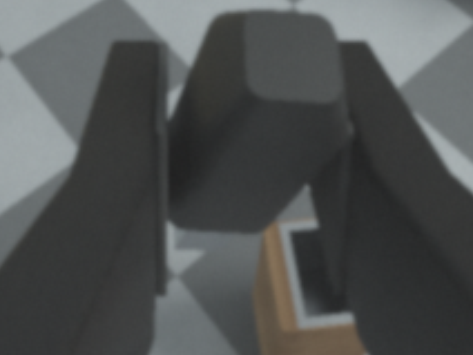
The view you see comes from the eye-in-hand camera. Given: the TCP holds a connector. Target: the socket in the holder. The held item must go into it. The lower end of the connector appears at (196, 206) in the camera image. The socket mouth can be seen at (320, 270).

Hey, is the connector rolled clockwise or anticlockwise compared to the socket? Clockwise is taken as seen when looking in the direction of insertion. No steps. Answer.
Clockwise
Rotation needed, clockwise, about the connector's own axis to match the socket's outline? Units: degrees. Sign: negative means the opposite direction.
-6
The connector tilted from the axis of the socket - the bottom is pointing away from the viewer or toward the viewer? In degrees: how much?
8° away
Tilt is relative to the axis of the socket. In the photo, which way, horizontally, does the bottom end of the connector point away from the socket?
Left
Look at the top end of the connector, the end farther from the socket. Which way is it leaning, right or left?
Right
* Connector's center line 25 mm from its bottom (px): (233, 147)
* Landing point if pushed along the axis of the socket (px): (194, 239)
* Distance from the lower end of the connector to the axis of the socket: 19 mm
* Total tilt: 13°
